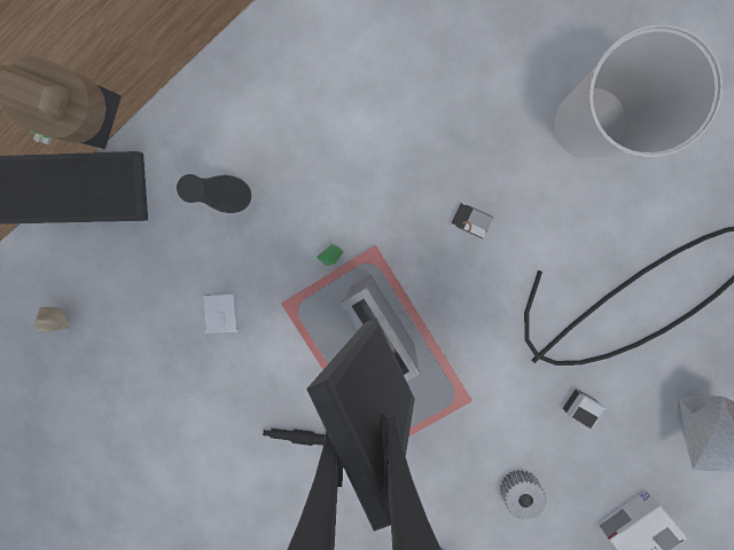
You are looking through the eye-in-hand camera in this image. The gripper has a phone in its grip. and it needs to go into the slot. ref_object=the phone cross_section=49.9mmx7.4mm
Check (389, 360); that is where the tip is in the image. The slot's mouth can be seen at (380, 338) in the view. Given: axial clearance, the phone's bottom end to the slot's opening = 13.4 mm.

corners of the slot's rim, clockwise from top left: (351, 305), (363, 298), (409, 371), (397, 378)
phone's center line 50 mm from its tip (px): (378, 388)
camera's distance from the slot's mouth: 28.2 cm
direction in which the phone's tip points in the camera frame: [0.17, -0.07, 0.98]
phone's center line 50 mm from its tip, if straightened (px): (389, 392)
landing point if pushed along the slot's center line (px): (389, 353)

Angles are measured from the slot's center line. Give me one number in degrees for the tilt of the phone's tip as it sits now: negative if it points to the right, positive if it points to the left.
-6°

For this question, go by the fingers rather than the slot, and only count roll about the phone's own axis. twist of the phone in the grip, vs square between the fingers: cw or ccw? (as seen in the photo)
ccw

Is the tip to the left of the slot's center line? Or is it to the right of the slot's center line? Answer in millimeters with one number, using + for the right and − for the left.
+5.7

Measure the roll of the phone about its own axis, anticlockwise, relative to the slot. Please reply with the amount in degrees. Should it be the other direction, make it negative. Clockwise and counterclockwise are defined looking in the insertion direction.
-6

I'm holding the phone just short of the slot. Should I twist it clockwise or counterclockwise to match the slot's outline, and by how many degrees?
Counterclockwise, 6 degrees.

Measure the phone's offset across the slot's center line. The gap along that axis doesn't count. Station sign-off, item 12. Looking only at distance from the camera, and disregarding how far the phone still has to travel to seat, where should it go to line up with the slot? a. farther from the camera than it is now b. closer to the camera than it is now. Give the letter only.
b

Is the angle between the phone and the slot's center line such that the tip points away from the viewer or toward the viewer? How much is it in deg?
away, 2°

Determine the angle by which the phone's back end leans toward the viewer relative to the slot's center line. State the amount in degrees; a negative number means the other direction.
+2
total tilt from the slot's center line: 6°
